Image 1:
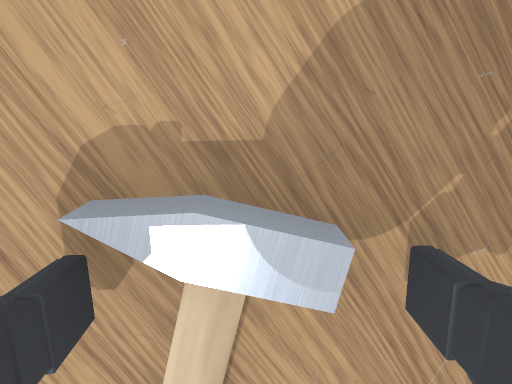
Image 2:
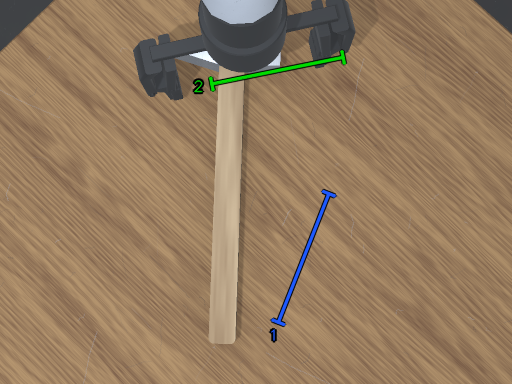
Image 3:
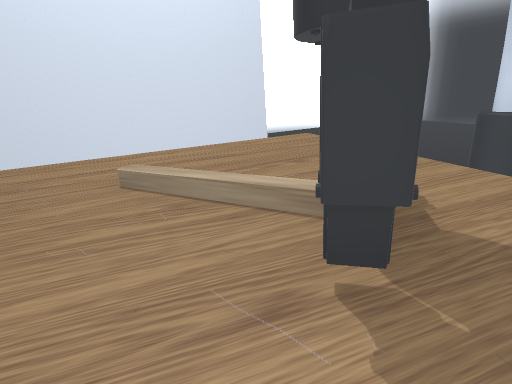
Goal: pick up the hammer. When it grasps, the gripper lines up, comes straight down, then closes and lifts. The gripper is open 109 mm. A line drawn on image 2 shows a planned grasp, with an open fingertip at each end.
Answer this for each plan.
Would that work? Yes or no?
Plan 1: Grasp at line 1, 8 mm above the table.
No
